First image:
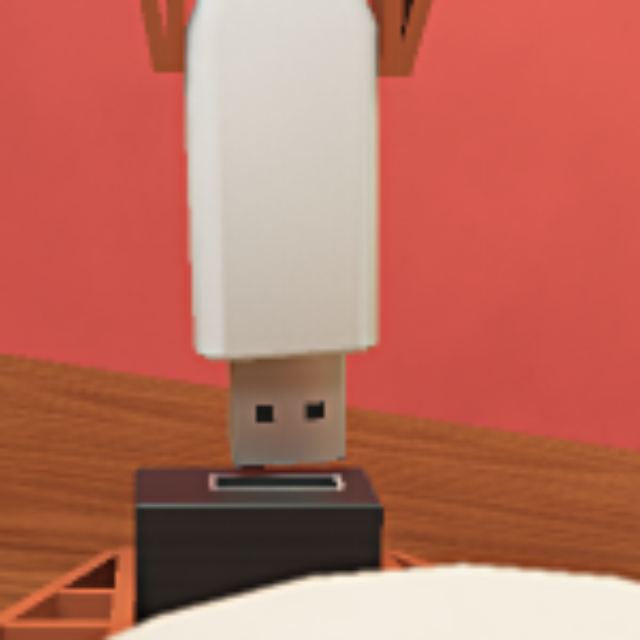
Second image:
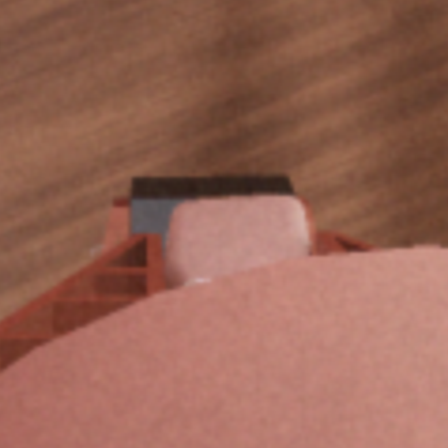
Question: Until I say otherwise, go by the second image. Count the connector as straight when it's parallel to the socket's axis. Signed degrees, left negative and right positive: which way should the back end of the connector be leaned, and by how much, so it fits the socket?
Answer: +2.8°
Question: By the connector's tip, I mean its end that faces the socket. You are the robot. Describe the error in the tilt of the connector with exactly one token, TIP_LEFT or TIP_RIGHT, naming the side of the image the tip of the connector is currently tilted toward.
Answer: TIP_RIGHT
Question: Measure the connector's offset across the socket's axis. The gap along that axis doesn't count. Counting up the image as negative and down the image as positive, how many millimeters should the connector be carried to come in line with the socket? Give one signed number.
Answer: +4.4 mm
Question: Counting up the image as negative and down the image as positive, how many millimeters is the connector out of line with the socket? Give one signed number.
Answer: -4.4 mm
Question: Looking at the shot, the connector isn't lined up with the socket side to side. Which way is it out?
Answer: Right
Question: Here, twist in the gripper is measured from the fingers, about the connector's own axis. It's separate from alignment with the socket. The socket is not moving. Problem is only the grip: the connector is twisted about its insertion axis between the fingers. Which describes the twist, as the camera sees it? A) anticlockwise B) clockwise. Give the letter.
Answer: A
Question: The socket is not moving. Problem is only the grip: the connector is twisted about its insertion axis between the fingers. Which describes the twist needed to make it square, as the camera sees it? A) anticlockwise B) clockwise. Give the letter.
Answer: B
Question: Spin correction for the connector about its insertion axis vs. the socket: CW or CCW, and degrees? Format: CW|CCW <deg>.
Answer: CW 4.2
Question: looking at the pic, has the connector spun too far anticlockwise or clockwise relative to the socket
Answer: anticlockwise
